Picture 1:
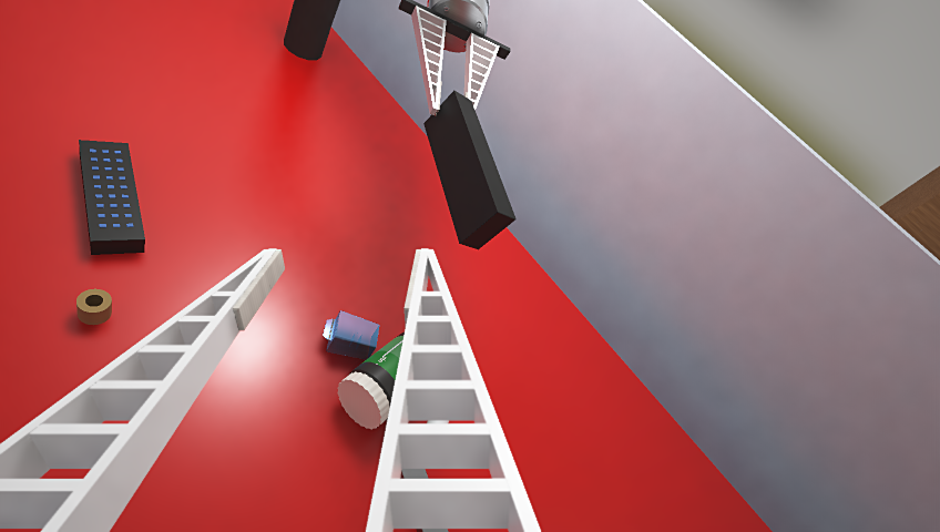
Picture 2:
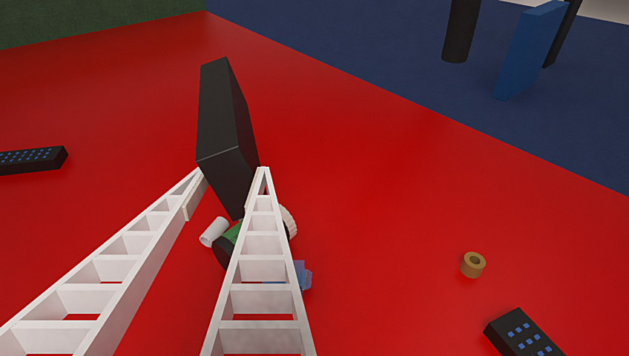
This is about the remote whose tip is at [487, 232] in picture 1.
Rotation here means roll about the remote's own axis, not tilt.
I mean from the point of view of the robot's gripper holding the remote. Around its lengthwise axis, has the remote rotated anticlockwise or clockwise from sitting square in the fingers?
anticlockwise
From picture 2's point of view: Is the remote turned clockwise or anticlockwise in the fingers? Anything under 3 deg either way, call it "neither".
anticlockwise
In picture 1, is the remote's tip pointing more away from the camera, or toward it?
toward
